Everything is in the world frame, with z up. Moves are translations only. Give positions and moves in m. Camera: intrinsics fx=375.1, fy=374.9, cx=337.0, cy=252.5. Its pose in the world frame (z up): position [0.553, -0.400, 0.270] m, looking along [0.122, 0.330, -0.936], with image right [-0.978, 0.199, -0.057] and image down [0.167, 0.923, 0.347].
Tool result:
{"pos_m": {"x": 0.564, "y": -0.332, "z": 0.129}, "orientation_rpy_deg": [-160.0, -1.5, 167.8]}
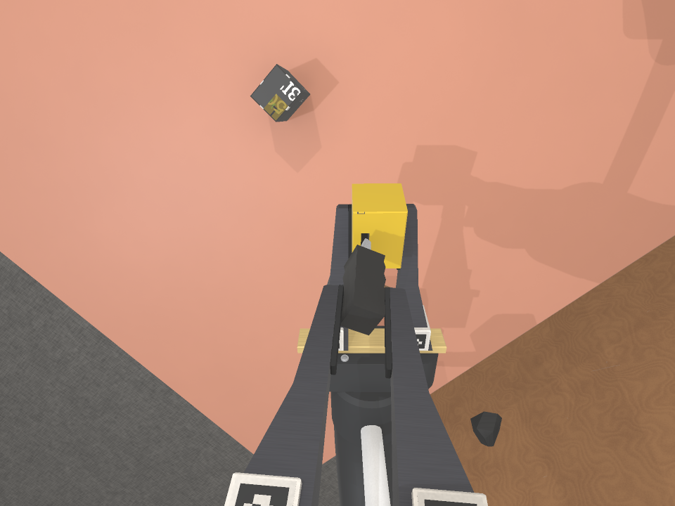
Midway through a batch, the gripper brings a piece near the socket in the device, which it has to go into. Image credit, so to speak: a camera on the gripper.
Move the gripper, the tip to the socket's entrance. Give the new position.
{"x": 0.564, "y": -0.332, "z": 0.129}

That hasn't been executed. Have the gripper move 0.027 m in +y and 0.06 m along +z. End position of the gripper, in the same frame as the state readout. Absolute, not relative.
{"x": 0.564, "y": -0.305, "z": 0.189}

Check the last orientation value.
[-160.0, -1.5, 167.8]
